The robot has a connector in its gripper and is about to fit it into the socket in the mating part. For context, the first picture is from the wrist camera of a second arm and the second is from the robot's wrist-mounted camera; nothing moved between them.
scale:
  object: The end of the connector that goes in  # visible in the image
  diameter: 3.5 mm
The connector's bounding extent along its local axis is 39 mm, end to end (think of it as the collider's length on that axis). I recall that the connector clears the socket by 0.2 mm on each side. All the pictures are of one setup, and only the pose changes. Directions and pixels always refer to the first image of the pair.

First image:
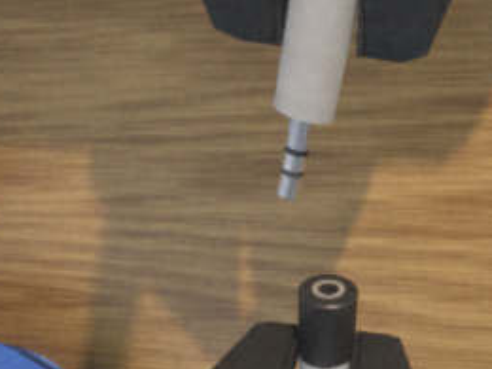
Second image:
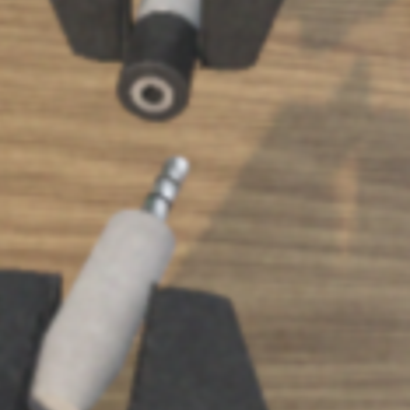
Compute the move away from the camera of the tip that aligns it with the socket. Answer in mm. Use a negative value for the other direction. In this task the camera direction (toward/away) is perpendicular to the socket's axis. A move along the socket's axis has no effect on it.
2
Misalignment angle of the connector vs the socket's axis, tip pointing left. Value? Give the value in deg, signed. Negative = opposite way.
10
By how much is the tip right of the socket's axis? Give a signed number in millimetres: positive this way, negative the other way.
-7
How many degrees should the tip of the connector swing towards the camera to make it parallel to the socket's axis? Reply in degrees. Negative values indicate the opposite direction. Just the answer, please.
3
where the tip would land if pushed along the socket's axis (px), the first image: [290, 296]
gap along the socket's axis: 19 mm

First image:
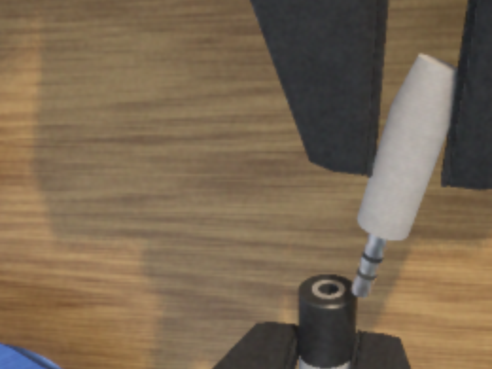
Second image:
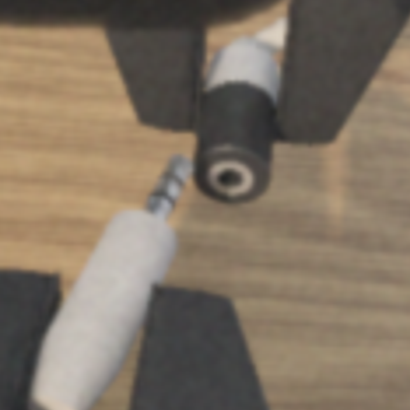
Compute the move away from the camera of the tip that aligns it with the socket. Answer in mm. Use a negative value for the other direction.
7
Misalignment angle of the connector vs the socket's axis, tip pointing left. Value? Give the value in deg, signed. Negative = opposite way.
12
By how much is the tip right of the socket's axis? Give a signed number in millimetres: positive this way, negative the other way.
6
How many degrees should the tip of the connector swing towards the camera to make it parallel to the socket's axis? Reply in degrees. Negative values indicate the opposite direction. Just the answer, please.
2
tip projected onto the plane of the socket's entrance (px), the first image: [358, 311]
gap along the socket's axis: 4 mm

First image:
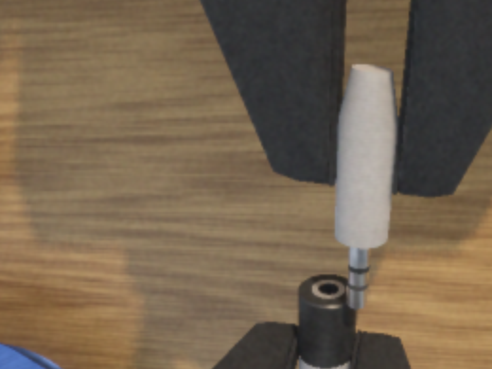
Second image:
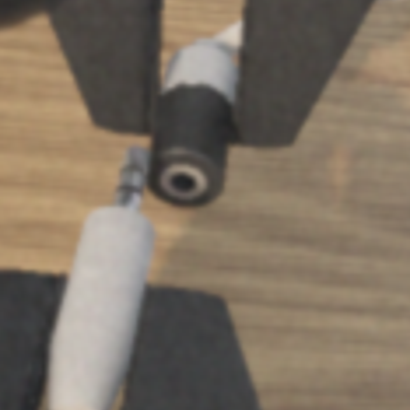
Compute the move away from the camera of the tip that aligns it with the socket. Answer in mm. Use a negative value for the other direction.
6
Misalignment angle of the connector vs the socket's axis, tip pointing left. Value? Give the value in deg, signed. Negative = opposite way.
0
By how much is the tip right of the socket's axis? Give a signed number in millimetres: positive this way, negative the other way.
5
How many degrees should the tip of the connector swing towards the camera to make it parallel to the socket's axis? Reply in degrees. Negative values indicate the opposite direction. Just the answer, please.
0
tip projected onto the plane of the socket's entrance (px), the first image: [356, 310]
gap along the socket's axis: 1 mm

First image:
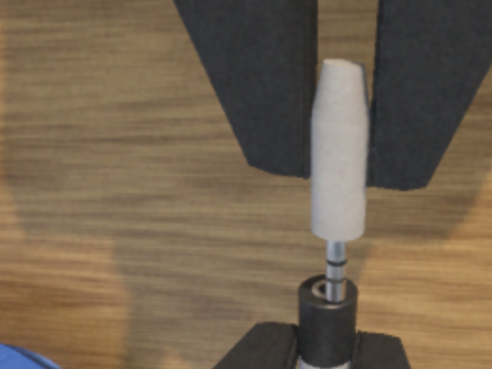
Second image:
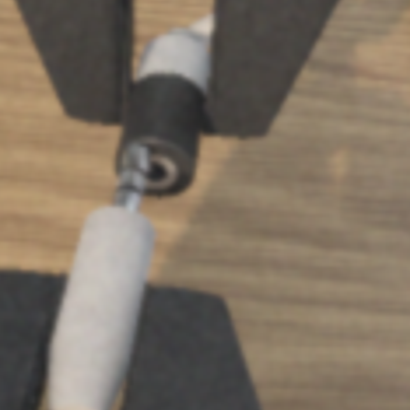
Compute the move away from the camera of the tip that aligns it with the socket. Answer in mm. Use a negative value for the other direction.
5
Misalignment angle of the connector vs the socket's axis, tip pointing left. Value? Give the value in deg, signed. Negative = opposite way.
0
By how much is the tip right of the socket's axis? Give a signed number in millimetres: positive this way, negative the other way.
1
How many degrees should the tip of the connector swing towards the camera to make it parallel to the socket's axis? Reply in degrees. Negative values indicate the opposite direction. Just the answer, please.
0
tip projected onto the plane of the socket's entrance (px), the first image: [334, 303]
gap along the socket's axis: 1 mm

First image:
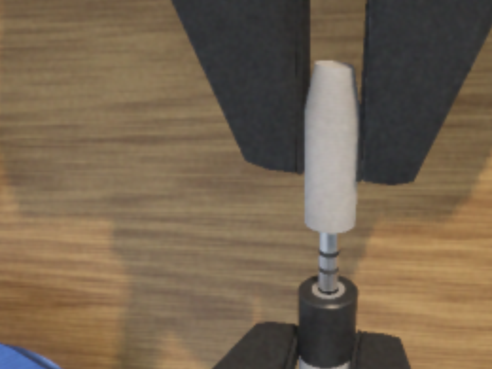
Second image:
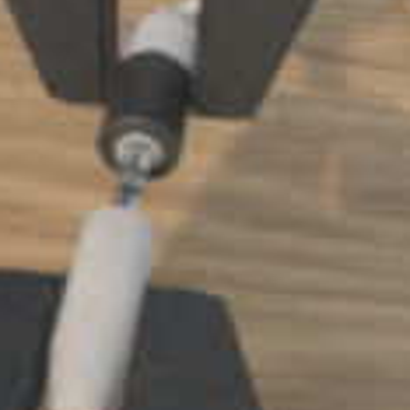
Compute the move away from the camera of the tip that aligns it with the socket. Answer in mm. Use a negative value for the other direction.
0
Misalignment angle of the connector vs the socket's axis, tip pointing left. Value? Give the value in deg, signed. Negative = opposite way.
0
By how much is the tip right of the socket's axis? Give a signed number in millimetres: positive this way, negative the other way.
0
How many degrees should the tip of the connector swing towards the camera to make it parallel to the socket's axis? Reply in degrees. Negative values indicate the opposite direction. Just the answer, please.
0
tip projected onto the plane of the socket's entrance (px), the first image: [328, 289]
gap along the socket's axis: 0 mm

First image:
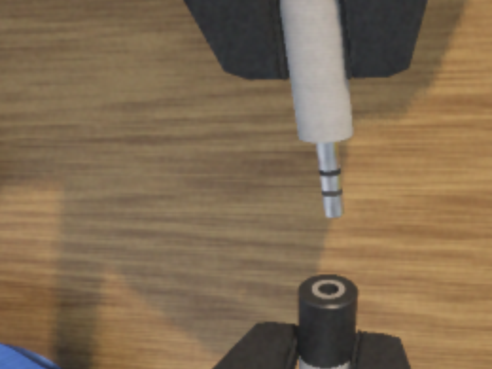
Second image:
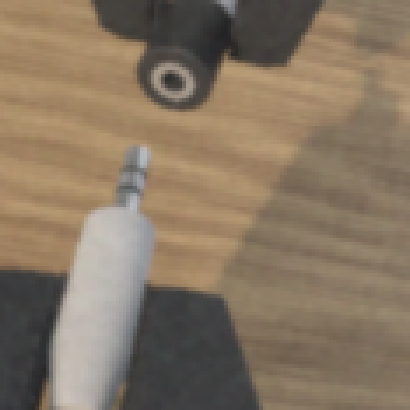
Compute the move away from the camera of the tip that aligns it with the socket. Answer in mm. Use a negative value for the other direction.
-1
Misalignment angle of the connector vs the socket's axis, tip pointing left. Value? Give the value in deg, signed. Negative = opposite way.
-8
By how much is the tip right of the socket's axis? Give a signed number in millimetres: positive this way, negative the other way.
1
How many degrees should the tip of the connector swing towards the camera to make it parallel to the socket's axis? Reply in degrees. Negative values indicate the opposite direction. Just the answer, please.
-2
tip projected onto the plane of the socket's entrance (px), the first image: [332, 286]
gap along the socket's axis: 15 mm
